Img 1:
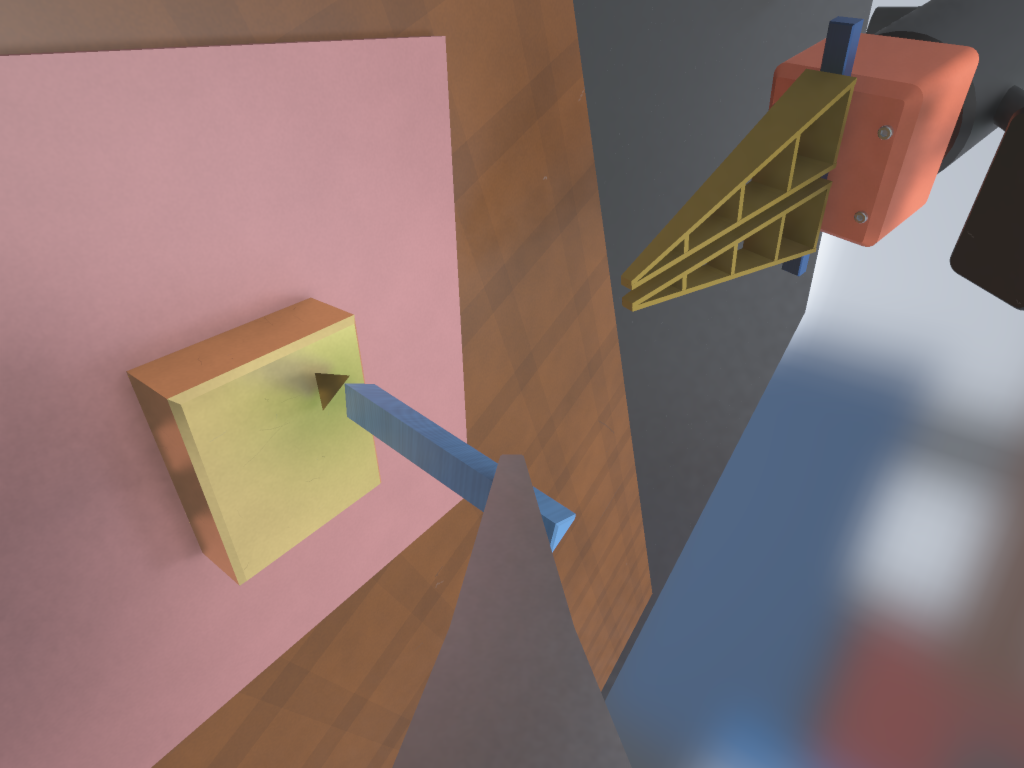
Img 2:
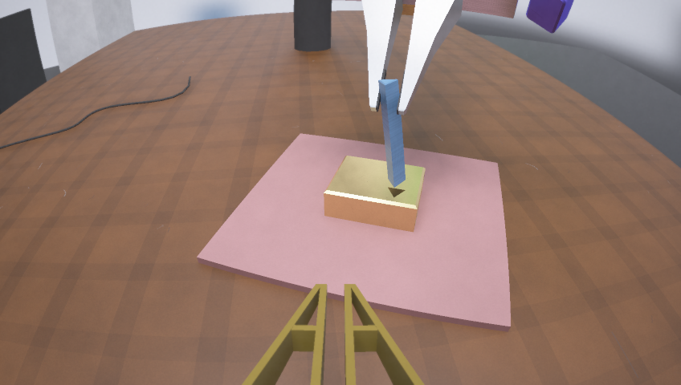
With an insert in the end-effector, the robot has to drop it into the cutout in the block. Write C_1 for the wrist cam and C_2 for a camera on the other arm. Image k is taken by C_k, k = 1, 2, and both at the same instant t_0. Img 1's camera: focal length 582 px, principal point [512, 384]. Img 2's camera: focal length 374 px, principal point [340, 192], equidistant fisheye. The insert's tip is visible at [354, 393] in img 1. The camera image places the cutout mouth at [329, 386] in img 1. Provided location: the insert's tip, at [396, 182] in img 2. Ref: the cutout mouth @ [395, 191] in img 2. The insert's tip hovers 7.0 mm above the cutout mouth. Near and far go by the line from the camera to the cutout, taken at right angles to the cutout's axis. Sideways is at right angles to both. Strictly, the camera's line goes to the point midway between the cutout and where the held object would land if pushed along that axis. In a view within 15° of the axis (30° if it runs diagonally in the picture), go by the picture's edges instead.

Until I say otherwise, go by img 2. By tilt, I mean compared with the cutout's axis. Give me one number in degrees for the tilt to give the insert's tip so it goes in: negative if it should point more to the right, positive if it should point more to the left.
+9°
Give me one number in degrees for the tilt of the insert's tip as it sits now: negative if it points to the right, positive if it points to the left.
-9°
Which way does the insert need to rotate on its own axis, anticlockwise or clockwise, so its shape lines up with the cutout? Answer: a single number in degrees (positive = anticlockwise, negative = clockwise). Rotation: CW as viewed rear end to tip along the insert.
0
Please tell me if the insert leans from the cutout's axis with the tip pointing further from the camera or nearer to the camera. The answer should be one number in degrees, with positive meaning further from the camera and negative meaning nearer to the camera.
-1
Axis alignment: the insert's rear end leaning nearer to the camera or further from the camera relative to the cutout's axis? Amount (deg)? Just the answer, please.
1° further
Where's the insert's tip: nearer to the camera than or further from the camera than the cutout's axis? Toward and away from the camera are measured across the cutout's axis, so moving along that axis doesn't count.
Nearer
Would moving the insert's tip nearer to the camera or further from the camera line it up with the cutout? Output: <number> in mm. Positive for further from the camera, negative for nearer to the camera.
+1.6
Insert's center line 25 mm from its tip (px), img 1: [431, 445]
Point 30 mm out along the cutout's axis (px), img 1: [419, 432]
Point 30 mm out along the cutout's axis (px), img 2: [400, 145]
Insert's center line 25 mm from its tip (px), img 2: [392, 142]
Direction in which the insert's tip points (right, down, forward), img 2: [0.14, 0.83, 0.53]
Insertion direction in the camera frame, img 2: [0.00, 0.82, 0.57]
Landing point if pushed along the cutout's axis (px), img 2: [395, 193]
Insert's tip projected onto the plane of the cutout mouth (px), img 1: [335, 384]
